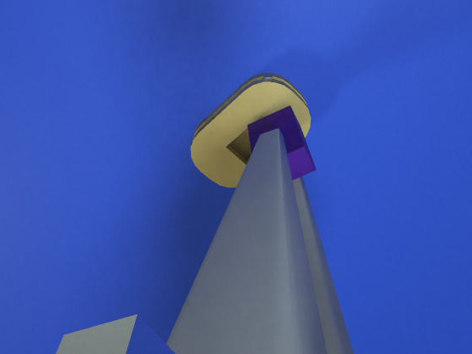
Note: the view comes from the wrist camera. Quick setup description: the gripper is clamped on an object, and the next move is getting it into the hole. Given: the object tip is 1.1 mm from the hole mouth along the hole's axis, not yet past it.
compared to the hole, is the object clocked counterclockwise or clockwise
clockwise
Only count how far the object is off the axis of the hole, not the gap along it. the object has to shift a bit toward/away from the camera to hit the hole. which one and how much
away, 7.7 mm
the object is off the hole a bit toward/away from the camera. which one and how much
toward, 7.7 mm
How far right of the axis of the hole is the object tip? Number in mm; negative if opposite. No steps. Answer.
9.2
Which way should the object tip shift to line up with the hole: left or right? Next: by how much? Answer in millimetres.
left, 9.2 mm
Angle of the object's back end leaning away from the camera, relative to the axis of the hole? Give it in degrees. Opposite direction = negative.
3
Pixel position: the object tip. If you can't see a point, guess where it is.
(274, 125)
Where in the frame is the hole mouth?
(253, 141)
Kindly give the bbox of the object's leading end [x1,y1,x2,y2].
[247, 104, 300, 145]
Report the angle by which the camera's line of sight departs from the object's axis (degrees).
30°
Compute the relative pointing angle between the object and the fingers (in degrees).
8°
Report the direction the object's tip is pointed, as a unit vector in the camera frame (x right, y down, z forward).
[-0.12, -0.48, 0.87]
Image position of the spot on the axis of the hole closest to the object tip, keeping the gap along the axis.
(253, 142)
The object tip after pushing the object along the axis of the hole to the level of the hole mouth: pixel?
(274, 124)
